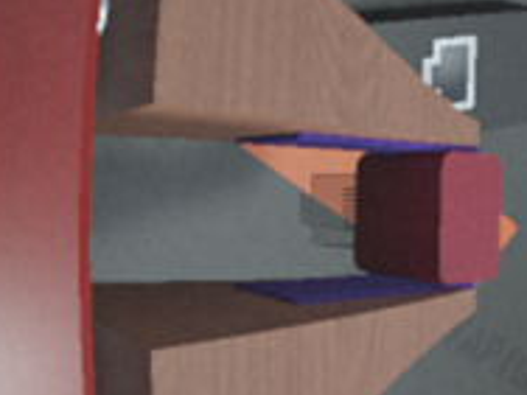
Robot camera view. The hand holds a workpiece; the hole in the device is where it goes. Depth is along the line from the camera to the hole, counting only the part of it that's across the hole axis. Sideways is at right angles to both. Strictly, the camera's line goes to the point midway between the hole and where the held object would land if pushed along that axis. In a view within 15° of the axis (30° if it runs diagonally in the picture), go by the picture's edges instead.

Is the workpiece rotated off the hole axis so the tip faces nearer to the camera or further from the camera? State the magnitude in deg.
nearer, 2°
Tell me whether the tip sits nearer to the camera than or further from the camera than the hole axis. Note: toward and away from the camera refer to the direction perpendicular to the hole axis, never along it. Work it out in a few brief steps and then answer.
Tip at [326, 209], hole at [454, 74]
Gap along the axis ≈ 10.0 mm
Pushed straight in, it lands at [302, 189]
Its miss has a component of 79.2 px nearer to the camera
Scale that way ≈ 4.5 px/mm
Offset = 79.2 / 4.5 = 17.6 mm
Answer: nearer
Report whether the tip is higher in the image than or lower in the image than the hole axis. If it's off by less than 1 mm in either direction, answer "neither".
lower
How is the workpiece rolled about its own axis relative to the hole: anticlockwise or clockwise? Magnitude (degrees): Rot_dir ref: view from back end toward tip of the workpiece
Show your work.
Across its tip, its midline runs from [325, 243] to [327, 174]
Matched to the hole, that would run from [332, 242] to [320, 175]
So it's rolled about 14° clockwise
Answer: clockwise, 14°
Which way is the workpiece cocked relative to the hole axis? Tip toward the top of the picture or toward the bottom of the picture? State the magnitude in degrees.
down, 20°
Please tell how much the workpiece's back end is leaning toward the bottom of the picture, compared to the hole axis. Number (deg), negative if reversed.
-20
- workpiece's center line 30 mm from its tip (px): [452, 216]
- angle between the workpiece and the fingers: 90°
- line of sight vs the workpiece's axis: 36°
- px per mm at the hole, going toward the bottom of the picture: 5.1
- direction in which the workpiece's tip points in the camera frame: [-0.68, -0.01, 0.73]
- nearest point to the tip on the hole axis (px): [485, 85]
